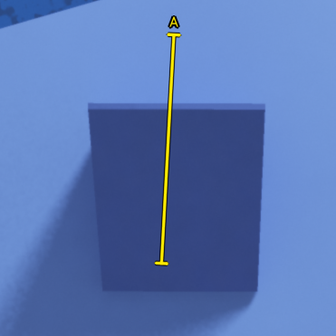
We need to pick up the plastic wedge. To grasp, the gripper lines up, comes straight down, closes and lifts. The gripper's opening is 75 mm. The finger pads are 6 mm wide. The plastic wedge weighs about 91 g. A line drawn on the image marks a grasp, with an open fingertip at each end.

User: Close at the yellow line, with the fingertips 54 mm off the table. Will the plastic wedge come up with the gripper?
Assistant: No
